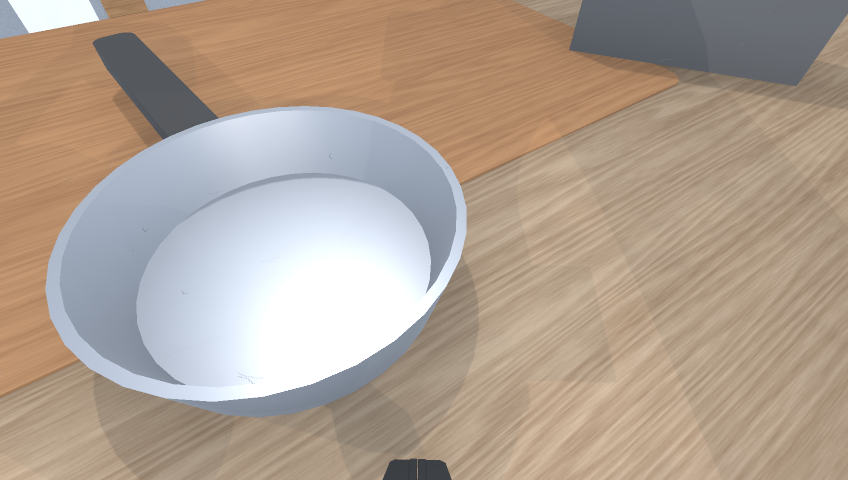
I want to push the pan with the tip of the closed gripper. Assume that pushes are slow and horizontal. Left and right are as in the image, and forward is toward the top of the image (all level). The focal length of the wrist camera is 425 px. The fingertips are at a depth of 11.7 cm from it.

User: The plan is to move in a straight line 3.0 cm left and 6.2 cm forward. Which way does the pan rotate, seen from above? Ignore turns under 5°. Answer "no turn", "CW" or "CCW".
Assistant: CCW
